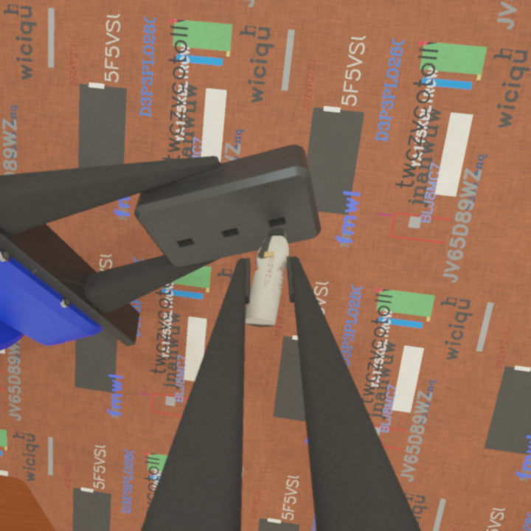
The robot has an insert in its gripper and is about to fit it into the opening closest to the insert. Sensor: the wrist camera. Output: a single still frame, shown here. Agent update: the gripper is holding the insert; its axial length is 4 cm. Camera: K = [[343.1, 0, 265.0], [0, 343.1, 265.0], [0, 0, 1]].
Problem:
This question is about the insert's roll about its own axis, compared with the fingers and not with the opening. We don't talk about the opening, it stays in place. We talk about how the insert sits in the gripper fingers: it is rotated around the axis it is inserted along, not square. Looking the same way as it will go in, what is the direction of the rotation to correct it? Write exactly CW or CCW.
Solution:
CW
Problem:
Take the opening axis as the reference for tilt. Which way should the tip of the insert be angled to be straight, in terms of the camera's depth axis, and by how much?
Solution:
Away from the camera, 3°
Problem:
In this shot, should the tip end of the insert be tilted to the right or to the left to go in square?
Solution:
It should be tilted to the left.
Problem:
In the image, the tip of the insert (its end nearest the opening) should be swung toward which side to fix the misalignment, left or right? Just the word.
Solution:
left
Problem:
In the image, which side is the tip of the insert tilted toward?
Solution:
Right
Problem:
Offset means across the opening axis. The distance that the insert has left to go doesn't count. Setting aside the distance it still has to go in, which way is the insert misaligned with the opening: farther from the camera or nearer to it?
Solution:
Farther
